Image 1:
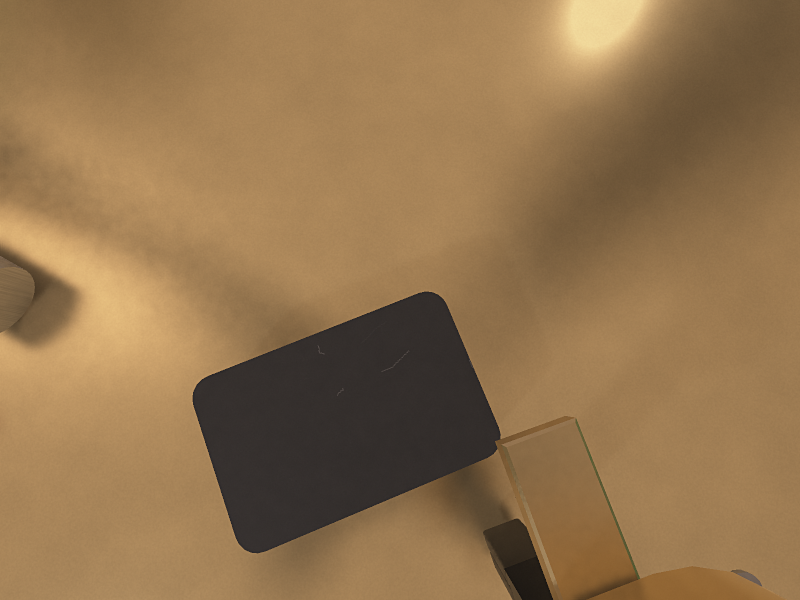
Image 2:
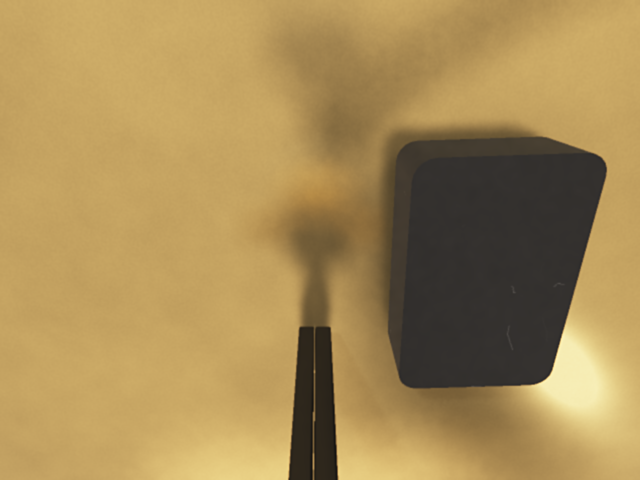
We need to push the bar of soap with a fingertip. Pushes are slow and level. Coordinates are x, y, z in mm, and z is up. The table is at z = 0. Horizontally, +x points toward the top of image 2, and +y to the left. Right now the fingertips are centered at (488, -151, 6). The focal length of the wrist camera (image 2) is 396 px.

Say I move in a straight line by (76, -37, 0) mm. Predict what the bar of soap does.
It slides, and turns clockwise by about 15° (seen from above).
